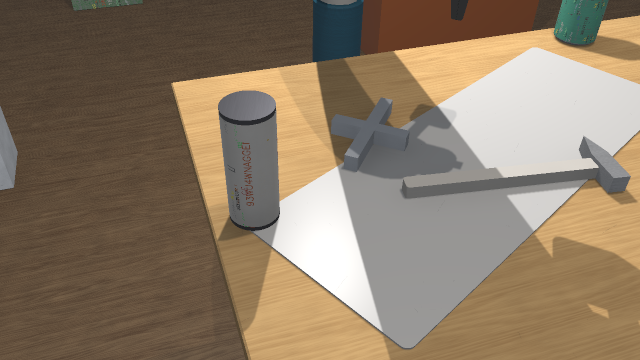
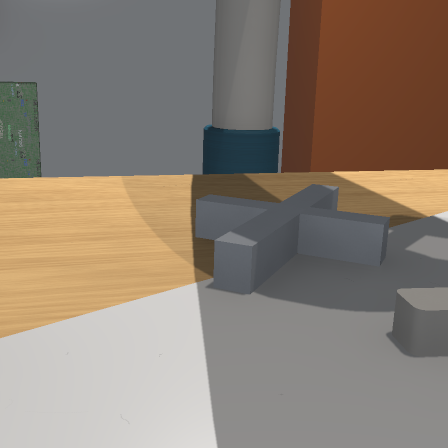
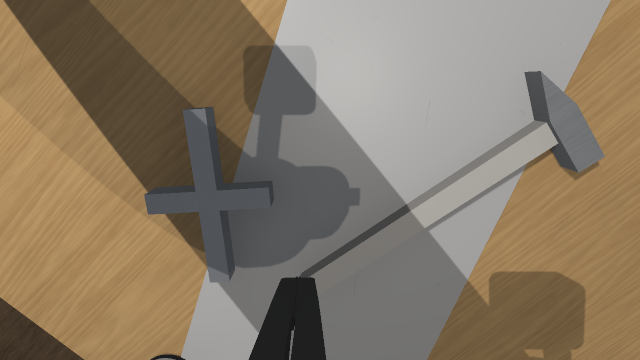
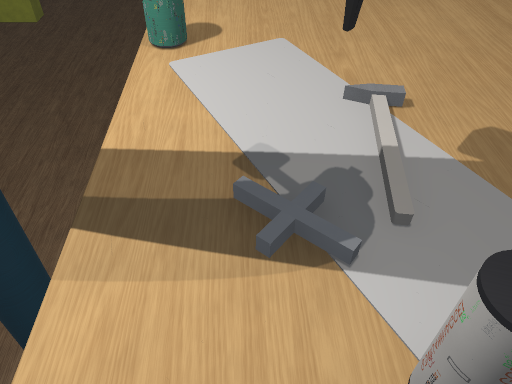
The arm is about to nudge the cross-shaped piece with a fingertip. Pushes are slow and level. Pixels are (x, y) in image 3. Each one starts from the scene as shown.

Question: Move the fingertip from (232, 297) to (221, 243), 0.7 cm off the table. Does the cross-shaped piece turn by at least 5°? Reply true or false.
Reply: false

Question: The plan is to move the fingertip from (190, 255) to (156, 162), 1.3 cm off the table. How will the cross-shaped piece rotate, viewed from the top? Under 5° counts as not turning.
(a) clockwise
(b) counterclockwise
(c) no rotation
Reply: a

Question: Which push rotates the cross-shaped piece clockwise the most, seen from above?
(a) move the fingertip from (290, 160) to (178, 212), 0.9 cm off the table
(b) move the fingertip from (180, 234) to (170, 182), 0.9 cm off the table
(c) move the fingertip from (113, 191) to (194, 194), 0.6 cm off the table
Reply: (b)

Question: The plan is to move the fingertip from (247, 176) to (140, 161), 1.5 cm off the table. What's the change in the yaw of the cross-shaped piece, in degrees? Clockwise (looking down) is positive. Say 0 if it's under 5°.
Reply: -44

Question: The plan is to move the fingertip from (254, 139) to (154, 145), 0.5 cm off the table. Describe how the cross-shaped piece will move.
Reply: It slides, and turns counterclockwise by about 40° (seen from above).

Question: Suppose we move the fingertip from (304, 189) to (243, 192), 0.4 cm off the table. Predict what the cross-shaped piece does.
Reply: It slides along with almost no turn.
